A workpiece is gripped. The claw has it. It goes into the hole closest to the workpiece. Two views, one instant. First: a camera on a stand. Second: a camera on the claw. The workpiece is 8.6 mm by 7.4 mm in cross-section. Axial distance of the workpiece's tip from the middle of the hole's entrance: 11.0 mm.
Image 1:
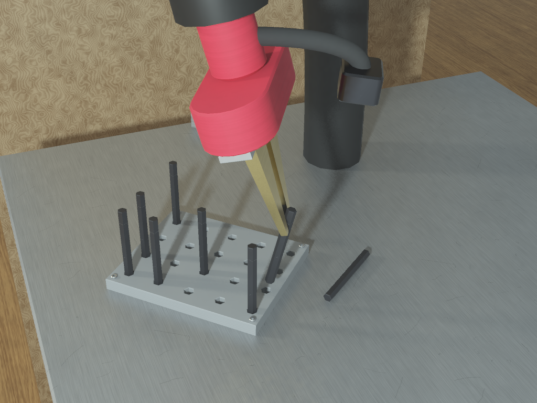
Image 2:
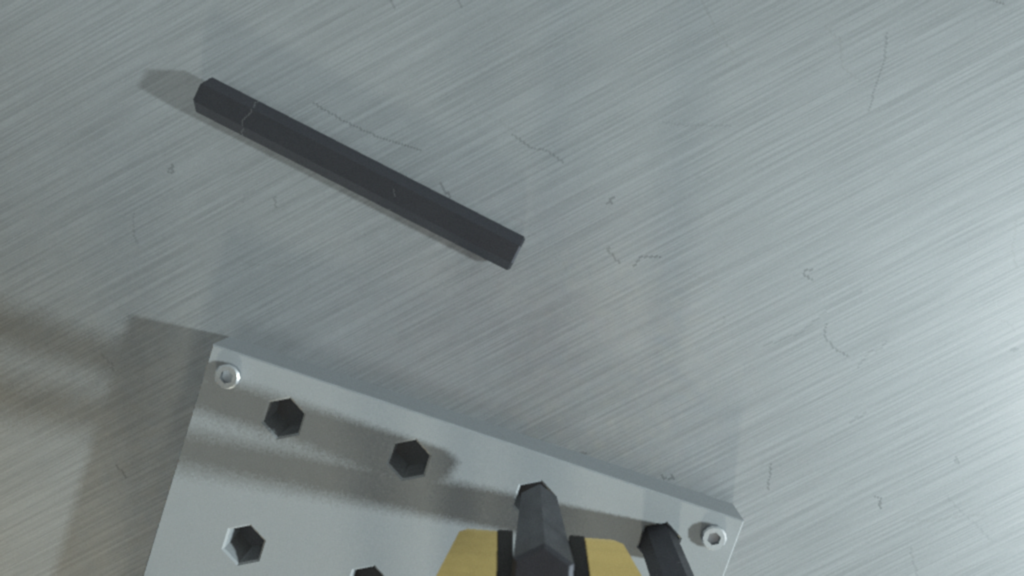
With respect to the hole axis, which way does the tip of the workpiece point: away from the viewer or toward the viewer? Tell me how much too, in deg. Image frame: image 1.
1 degree away
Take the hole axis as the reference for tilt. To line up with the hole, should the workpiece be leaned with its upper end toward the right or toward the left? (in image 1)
Its upper end should be leaned toward the left.
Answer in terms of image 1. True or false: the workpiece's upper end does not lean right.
false
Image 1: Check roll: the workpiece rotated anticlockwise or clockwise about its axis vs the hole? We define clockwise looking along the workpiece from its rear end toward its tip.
Anticlockwise
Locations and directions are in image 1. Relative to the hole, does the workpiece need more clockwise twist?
Yes.
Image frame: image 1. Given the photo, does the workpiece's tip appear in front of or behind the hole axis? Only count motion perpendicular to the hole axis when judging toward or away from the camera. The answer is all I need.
In front
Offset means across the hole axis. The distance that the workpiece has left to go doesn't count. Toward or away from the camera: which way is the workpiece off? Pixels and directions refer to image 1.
Toward the camera
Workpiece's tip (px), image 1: (269, 281)
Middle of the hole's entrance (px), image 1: (265, 290)
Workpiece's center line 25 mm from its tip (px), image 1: (276, 259)
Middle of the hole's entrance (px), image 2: (534, 501)
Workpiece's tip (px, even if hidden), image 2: (538, 504)
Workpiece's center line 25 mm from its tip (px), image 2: (538, 520)
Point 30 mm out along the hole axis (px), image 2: (534, 554)
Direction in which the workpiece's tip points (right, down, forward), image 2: [0.02, 0.13, 0.99]
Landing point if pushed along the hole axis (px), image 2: (537, 487)
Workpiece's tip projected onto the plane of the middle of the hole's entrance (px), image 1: (269, 290)
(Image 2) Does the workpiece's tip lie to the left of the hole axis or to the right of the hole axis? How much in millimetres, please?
0.8 mm right
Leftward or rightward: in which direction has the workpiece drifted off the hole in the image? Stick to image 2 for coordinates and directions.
Rightward
